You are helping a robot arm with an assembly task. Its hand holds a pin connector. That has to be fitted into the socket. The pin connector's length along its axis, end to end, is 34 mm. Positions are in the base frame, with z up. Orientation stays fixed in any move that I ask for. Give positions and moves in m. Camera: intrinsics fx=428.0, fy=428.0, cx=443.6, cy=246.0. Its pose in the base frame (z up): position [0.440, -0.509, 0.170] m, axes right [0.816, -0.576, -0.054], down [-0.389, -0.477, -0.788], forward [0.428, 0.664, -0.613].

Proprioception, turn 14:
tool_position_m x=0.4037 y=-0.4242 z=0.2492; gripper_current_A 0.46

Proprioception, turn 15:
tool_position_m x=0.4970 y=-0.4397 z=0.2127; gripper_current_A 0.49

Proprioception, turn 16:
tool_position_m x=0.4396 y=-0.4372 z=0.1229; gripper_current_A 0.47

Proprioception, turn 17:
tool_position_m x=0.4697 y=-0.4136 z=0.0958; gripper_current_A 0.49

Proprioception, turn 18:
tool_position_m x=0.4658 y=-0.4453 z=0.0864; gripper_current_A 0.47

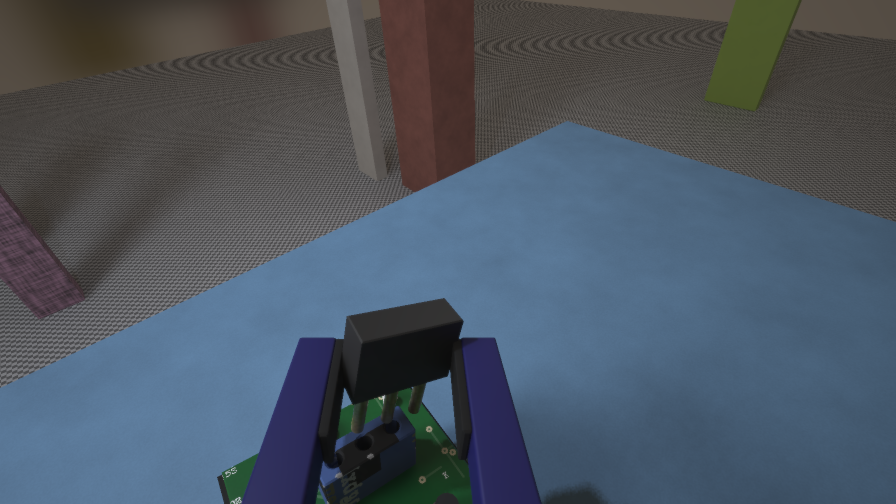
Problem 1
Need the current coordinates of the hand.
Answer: x=0.4658 y=-0.4453 z=0.0864

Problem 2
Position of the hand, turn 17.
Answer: x=0.4697 y=-0.4136 z=0.0958

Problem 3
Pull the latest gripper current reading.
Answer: 0.47 A

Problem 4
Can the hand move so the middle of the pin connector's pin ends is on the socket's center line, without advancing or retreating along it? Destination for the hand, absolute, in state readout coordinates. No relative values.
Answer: x=0.4586 y=-0.4468 z=0.0871
